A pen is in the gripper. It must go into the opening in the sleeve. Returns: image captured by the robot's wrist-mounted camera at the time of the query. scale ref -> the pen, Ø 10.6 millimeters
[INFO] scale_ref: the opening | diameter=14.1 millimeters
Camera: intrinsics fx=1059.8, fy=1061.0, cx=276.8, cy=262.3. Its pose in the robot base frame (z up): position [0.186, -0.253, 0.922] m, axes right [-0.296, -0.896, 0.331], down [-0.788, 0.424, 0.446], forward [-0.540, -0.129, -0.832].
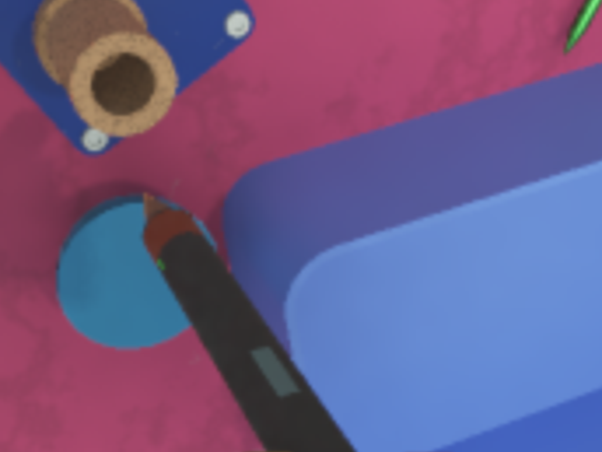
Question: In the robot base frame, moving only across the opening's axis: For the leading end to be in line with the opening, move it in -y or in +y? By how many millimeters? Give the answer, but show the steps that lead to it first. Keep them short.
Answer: Move right ≈ 1.7 mm, along [-0.31, -0.95, 0.00]
Move down in the image ≈ -15.7 mm, along [-0.95, 0.31, 0.00]
y: 1.7 × -0.95 + -15.7 × 0.31 = -6.5 mm
Answer: -y, 6.5 mm

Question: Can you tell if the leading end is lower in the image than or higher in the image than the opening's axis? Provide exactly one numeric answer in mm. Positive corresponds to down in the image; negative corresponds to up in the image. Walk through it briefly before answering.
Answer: Leading end at (145,195), opening at (124,85)
Gap along the axis ≈ 23.0 mm
Pushed straight in, it lands at (121,154)
Its miss has a component of 68.2 px down in the image
Scale that way ≈ 4.34 px/mm
Offset = 68.2 / 4.34 = 15.7 mm
Answer: 15.7

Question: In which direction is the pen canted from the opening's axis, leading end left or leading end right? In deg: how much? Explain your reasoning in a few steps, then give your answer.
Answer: Leading end at (145,195)
50 mm back along its center line: (226,321)
If it were straight, that would be at (214,315)
The difference has a component of 11.5 px right
At about 5.91 px/mm, that's 11.5 / 5.91 = 1.9 mm
Its rear end leans asin(1.9 / 50) = 2° that way, so its leading end points left
Answer: left, 2°

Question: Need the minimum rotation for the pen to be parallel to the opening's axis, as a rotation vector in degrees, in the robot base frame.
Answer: [-2, 2, 0]

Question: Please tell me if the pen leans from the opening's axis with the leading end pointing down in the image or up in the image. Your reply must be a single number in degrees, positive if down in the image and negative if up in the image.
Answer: -2

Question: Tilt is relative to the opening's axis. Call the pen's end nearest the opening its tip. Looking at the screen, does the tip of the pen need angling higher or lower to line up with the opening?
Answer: Lower

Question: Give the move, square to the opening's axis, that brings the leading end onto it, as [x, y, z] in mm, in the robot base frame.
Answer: [14.4, -6.5, 0.0]

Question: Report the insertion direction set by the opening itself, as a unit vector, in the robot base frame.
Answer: [0.00, 0.00, -1.00]
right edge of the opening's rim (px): (156,82)
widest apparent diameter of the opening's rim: 65 px
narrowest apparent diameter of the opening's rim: 62 px
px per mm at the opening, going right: 4.6
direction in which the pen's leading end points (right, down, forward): [-0.37, -0.47, 0.81]
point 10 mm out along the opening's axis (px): (134,100)
